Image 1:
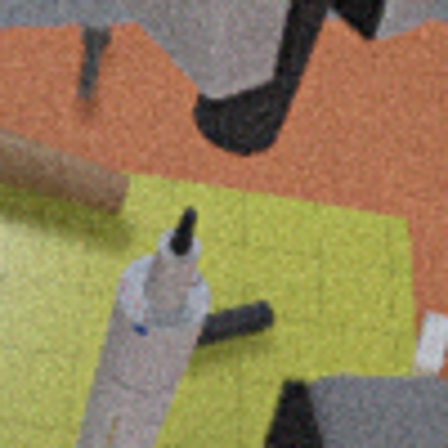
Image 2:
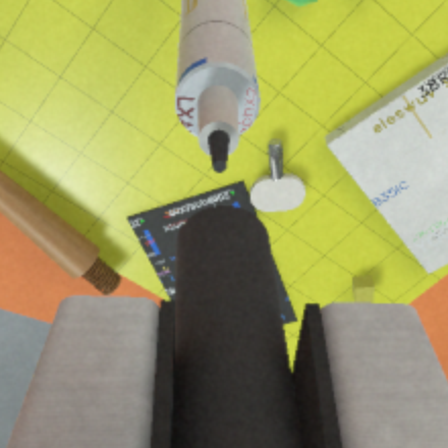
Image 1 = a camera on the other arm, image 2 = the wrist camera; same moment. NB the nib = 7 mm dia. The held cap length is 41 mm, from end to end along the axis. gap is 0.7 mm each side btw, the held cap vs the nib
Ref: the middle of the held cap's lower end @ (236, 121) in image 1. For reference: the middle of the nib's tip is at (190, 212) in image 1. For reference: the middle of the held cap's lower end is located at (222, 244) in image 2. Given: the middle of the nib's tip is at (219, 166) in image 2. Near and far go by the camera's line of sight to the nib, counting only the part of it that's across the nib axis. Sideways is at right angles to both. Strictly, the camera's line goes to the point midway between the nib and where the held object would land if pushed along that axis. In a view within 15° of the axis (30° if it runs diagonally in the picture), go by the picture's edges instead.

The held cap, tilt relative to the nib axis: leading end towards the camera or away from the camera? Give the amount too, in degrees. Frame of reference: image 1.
Away, 2°
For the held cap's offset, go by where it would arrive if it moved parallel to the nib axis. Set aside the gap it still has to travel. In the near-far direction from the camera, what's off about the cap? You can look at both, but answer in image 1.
It's too near the camera.
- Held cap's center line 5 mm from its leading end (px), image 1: (245, 96)
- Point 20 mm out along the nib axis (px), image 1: (219, 120)
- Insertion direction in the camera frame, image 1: [-0.04, 0.51, 0.86]
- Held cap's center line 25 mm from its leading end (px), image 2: (233, 399)
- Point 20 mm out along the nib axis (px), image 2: (222, 249)
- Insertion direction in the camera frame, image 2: [0.00, -0.65, 0.76]
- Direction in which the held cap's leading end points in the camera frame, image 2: [-0.02, -0.62, 0.79]
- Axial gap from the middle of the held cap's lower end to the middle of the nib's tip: 22.5 mm
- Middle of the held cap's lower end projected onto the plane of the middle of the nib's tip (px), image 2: (219, 151)
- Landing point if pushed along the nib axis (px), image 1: (201, 226)
